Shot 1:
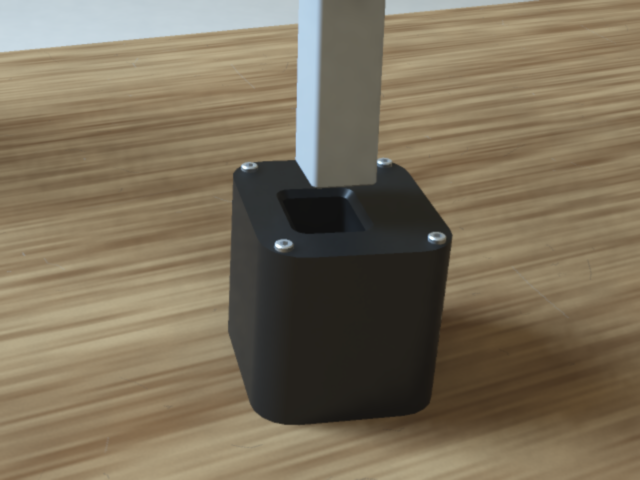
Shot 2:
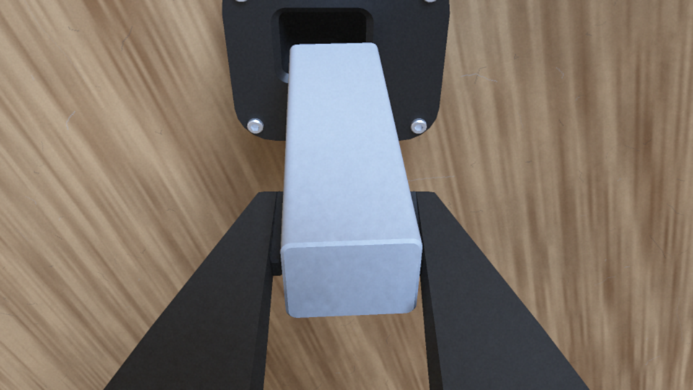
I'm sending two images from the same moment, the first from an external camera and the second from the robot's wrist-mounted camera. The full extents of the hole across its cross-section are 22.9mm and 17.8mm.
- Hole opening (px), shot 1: (324, 209)
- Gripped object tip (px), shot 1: (335, 172)
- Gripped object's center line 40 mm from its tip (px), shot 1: (340, 19)
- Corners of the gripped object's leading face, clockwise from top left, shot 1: (296, 159), (353, 156), (375, 184), (314, 188)
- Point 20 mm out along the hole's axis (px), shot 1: (329, 138)
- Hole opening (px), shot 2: (322, 47)
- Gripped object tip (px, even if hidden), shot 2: (334, 74)
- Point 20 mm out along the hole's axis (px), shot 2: (320, 83)
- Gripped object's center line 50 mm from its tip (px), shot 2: (344, 192)
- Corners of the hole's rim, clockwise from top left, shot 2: (277, 14), (366, 14), (365, 77), (281, 77)
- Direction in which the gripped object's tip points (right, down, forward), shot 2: [-0.05, -0.61, 0.79]
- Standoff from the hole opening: 9.2 mm
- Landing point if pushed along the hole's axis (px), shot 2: (334, 57)
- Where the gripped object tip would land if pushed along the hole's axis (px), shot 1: (332, 204)

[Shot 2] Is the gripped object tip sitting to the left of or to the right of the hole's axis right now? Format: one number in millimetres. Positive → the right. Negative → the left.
3.3

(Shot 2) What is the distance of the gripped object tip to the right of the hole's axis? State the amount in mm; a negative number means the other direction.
3.3

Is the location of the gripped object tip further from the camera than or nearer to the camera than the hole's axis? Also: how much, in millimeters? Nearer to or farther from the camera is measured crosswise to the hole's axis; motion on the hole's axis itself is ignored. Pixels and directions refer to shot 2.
Further, 2.9 mm

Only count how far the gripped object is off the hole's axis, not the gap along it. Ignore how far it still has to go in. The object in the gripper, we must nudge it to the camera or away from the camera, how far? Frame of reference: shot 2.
To the camera, 2.9 mm.

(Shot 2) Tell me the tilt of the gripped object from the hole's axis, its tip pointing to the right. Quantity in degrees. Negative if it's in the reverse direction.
-3

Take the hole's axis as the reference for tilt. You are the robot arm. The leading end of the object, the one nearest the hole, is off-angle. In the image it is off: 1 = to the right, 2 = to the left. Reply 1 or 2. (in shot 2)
2
